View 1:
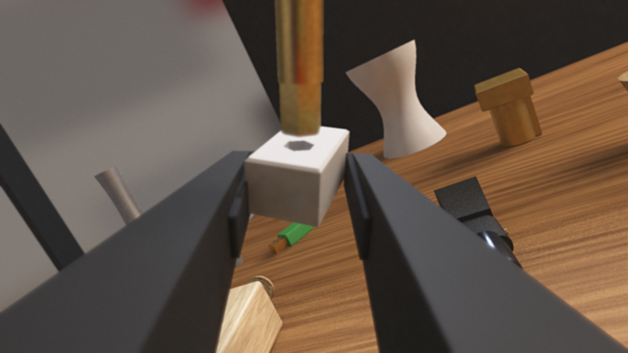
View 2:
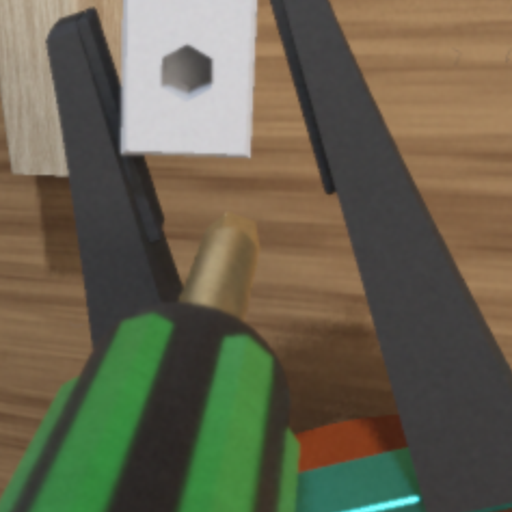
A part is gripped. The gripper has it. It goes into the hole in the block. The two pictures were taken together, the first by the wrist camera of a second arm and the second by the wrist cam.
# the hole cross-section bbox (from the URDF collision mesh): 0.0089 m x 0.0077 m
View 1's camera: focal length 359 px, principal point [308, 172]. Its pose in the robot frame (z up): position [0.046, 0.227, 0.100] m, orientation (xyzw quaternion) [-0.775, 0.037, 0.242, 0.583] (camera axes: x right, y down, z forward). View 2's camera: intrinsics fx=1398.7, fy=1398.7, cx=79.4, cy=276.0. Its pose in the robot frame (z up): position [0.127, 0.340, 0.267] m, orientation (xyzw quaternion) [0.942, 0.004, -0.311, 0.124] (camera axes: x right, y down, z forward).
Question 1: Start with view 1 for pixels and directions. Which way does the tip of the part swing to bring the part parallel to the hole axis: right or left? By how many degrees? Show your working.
Tip at [301, 132]
20 mm back along its center line: [299, 24]
If it were straight, that would be at [303, 24]
The difference has a component of 3.4 px left
At about 5.63 px/mm, that's 3.4 / 5.63 = 0.6 mm
Its back end leans asin(0.6 / 20) = 2° that way, so its tip points right
Final answer: 2° left
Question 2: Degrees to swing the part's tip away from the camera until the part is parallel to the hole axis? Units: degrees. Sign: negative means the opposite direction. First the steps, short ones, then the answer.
If it were straight, the part would be seen about 71° from end-on
It's seen about 75° from end-on
Its back end leans 75 - 71 = 4° away from the camera, so its tip points toward the camera
Final answer: 4
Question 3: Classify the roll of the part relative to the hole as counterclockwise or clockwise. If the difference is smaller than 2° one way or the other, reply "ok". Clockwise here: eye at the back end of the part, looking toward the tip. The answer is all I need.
Counterclockwise
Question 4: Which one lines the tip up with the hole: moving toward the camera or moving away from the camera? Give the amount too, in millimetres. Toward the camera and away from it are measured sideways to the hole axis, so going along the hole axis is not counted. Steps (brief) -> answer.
View 1: tip at [301, 132], hole at [299, 145]
View 2: tip at [233, 238], hole at [186, 73]
Let g be the gap along the axis, d the offset away from view 1's camera, and s the offset to the right in view 1
s ≈ 0.5 mm
In view 1 it looks 2.6 mm out along the axis: 0.93 g + 0.36 d = 2.6
In view 2 it looks 21.6 mm out along the axis: 0.22 g - 0.83 d - 0.52 s = 21.6
Solving: g = 11.8 mm, d = -23.2 mm
Final answer: 23.2 mm away
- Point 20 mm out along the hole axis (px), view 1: [299, 70]
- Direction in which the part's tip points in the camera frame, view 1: [0.01, 0.93, 0.36]
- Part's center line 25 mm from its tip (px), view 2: [218, 288]
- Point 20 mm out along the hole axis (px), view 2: [178, 104]
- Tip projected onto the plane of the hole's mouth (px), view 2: [235, 213]
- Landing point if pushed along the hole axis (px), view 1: [300, 185]
